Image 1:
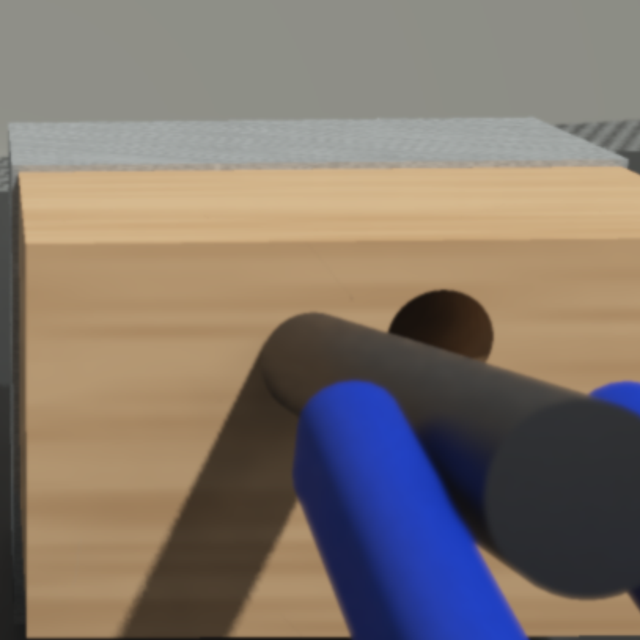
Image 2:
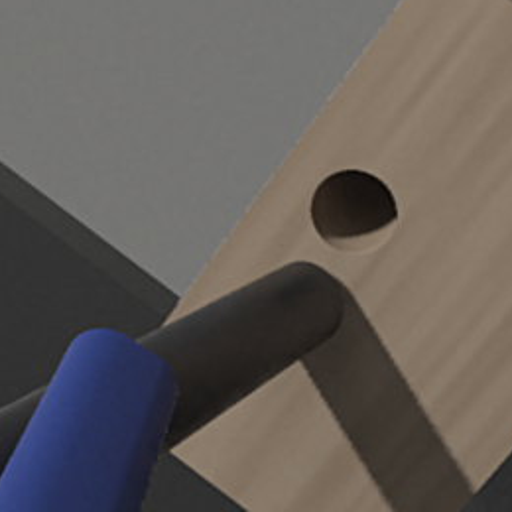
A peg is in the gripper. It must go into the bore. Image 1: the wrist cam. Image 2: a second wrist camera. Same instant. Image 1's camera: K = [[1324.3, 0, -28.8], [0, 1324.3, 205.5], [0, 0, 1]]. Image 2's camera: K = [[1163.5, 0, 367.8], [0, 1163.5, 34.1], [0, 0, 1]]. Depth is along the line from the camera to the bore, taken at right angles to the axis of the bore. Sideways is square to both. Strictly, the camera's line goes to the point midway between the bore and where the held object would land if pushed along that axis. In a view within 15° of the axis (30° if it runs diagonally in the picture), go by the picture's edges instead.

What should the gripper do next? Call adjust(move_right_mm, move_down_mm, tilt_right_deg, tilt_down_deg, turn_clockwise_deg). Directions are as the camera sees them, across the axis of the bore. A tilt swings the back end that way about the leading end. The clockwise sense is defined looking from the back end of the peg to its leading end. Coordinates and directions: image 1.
adjust(15.6, -2.6, 1, 14, 0)
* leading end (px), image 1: (313, 364)
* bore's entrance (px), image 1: (439, 340)
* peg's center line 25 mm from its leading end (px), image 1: (368, 391)
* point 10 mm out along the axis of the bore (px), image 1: (468, 370)
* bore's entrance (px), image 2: (353, 212)
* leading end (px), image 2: (304, 303)
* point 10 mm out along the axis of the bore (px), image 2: (341, 235)
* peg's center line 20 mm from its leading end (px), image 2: (242, 340)
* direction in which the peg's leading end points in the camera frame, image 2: [0.36, -0.03, 0.93]
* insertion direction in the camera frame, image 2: [0.16, -0.17, 0.97]
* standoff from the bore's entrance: 2 mm
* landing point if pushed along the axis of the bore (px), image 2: (306, 298)
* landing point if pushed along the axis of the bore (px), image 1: (310, 359)
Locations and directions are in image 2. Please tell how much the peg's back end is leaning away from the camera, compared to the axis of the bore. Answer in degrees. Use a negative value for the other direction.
-1
